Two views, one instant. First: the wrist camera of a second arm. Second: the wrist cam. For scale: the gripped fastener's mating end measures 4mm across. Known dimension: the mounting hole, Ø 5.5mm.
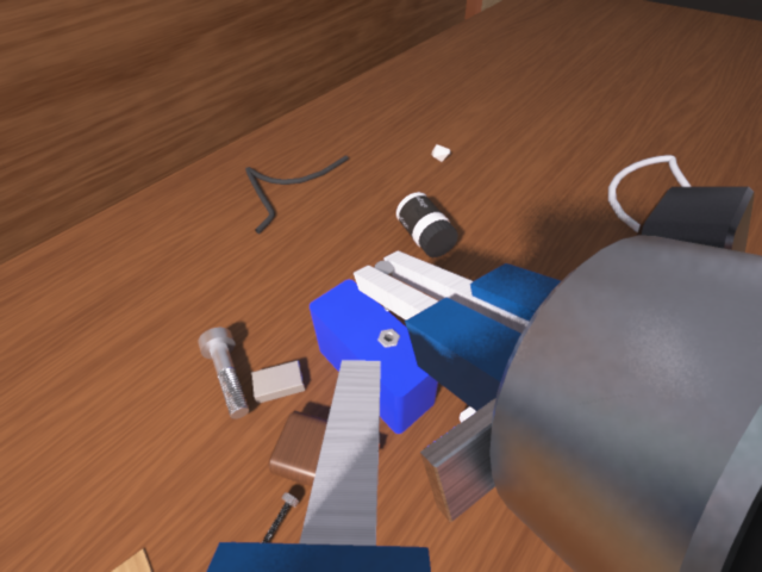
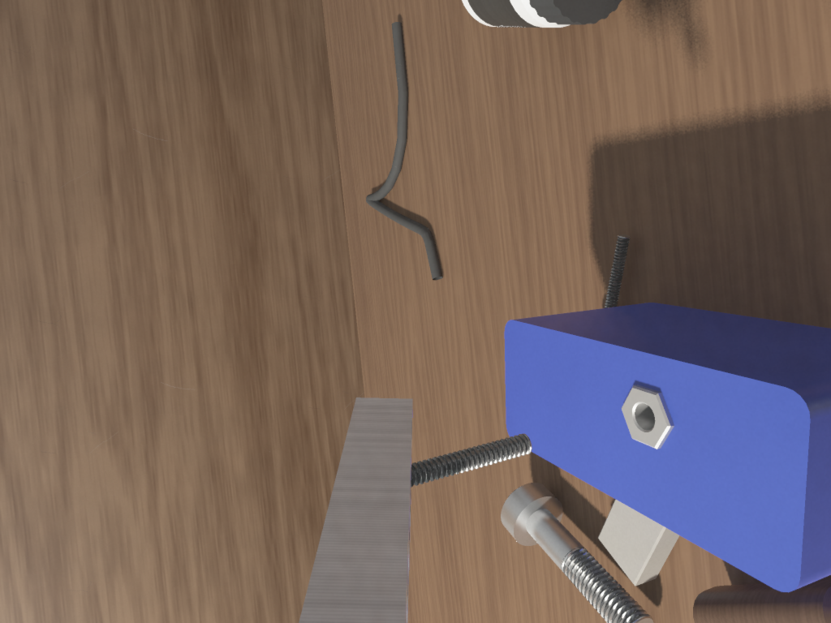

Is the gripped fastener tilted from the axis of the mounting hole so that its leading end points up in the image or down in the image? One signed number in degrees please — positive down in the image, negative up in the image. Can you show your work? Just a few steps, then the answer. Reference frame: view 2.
Leading end at [526, 443]
20 mm back along its center line: [429, 470]
If it were straight, that would be at [429, 465]
The difference has a component of 5.0 px down in the image
At about 5.96 px/mm, that's 5.0 / 5.96 = 0.8 mm
Its tail end leans asin(0.8 / 20) = 2° that way, so its leading end points up in the image
=> -2
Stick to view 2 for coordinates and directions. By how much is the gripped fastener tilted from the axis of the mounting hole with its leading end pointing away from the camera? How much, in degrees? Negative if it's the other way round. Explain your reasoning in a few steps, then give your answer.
If it were straight, the gripped fastener would be seen about 58° from end-on
It's seen about 60° from end-on
Its tail end leans 60 - 58 = 2° away from the camera, so its leading end points toward the camera
=> -2
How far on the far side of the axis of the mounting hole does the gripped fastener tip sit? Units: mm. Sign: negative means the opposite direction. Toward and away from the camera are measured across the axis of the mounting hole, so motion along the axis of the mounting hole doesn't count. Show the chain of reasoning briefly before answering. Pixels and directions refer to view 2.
View 2: leading end at [526, 443], mounting hole at [643, 417]
View 1: leading end at [387, 307], mounting hole at [388, 337]
Let g be the gap along the axis, d the offset away from view 2's camera, and s the offset downward in view 2
s ≈ 0.1 mm
In view 2 it looks 21.2 mm out along the axis: 0.74 g + 0.67 d = 21.2
In view 1 it looks -0.2 mm across the axis (right is positive): -0.91 d - 0.4 s = -0.2
Solving: g = 28.5 mm, d = 0.2 mm
=> 0.2
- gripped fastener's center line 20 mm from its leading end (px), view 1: [385, 284]
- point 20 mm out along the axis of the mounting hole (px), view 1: [388, 317]
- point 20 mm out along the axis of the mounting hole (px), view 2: [563, 434]
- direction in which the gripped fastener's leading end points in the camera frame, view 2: [0.91, -0.15, 0.38]
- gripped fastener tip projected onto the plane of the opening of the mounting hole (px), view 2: [642, 417]
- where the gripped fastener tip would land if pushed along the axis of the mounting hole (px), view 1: [388, 337]
